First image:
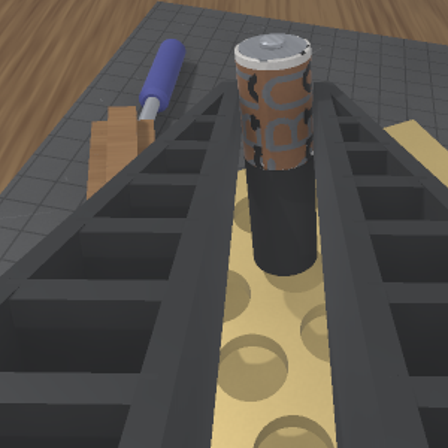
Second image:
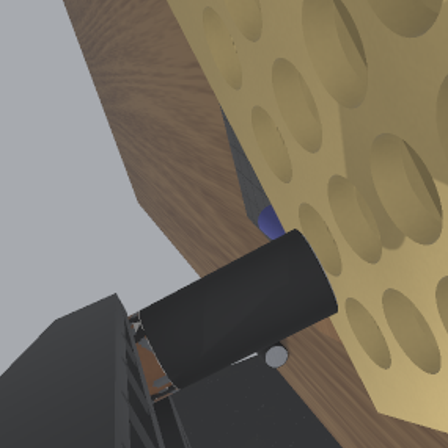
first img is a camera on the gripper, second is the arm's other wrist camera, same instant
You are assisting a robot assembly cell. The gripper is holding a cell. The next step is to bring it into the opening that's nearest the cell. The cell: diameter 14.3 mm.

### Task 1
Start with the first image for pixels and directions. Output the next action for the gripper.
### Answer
Tilt the cell's tail end 4 degrees to the right and 9 degrees nearer to the camera, pivoting on its tip. Shift the cell 2.2 mm to the right and 4.9 mm further from the camera. Then slide it straight in.
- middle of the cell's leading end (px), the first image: (285, 255)
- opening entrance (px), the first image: (294, 266)
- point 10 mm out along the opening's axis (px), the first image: (295, 237)
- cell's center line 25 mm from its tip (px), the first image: (279, 160)
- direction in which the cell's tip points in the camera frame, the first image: [0.06, 0.89, 0.46]
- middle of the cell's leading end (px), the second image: (317, 269)
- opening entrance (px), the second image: (353, 220)
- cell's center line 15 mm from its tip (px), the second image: (228, 315)
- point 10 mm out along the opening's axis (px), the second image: (296, 250)
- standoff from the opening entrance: 9.3 mm
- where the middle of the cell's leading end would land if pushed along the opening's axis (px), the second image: (373, 240)
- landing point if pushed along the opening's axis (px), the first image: (284, 282)
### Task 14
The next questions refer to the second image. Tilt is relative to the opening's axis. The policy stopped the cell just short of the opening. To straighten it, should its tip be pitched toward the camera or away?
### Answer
Its tip should be pitched away from the camera.
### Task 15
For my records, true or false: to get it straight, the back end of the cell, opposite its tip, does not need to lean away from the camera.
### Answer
True
